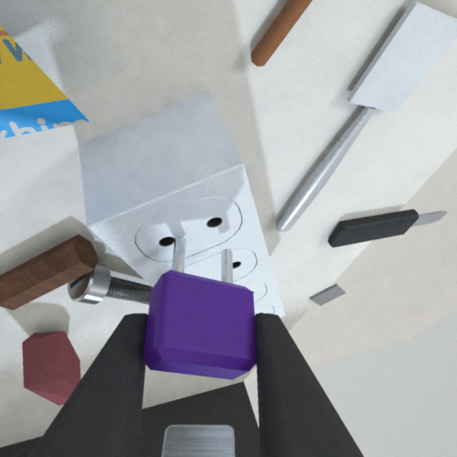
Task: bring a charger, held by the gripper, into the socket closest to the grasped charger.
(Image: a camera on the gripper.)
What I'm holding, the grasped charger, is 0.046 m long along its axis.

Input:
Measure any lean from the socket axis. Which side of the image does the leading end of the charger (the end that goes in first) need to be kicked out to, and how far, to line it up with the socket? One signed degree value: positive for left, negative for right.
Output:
17°

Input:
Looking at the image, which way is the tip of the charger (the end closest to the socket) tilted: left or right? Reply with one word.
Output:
right

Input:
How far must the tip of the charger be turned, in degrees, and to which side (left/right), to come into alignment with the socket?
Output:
17 degrees, left

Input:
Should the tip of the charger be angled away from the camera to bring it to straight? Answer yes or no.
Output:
no

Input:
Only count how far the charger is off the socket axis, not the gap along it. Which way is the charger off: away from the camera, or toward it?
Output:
away

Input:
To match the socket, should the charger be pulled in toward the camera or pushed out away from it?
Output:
Pulled in

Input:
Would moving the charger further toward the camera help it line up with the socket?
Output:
Yes

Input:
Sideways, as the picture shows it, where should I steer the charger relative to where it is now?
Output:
Further left

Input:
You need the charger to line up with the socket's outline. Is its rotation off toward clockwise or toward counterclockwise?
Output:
It's off toward clockwise.

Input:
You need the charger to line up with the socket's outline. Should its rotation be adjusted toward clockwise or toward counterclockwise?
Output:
It should be adjusted toward counterclockwise.

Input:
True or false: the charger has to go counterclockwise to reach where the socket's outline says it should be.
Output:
True.

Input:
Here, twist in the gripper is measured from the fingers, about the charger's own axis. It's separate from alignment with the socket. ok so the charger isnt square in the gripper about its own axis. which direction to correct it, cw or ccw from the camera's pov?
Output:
ccw
